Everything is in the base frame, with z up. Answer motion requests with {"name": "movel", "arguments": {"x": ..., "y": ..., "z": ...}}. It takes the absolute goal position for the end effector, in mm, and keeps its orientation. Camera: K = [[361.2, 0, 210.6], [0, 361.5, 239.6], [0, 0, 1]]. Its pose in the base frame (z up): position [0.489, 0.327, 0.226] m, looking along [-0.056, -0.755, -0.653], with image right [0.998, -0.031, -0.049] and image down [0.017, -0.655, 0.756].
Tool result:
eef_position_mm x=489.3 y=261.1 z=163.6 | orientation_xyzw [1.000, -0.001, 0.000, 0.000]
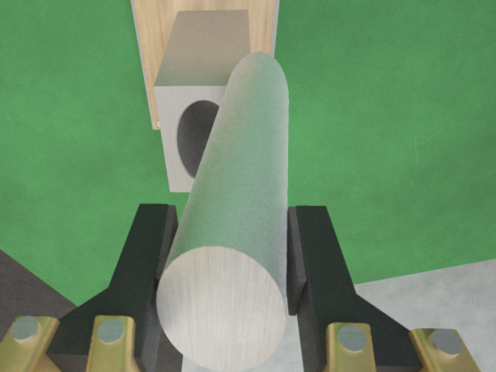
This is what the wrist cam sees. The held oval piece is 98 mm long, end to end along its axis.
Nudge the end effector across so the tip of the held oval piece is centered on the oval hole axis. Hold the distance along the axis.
{"name": "movel", "arguments": {"x": 468.9, "y": 242.2, "z": 163.6}}
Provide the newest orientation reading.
[1.000, -0.001, 0.000, 0.000]
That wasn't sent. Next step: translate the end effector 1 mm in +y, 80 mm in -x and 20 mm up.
{"name": "movel", "arguments": {"x": 409.3, "y": 262.1, "z": 183.6}}
